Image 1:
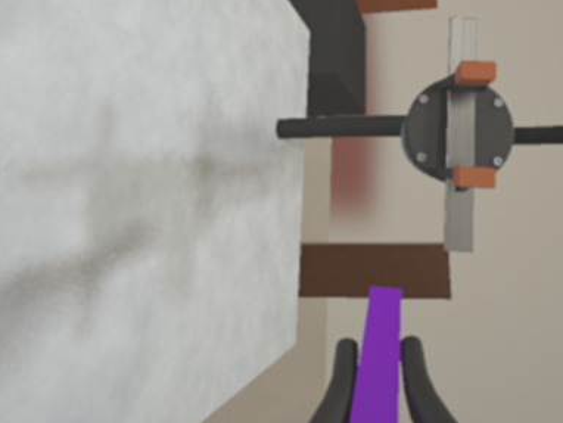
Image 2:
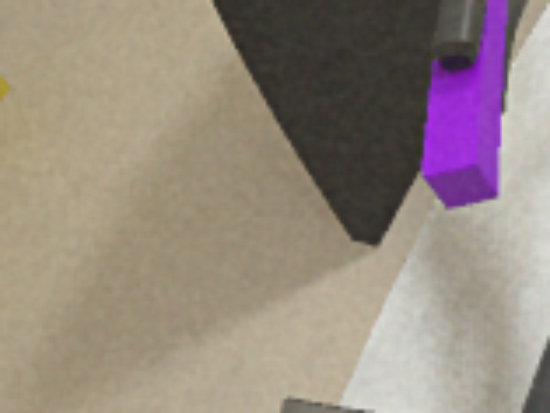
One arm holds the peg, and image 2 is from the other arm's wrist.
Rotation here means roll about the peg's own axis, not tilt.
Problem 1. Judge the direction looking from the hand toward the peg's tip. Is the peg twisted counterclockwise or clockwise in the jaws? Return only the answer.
Clockwise
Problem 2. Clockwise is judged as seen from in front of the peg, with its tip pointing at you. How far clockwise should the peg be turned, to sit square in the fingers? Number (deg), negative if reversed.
4
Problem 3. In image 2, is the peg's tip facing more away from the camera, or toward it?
Toward
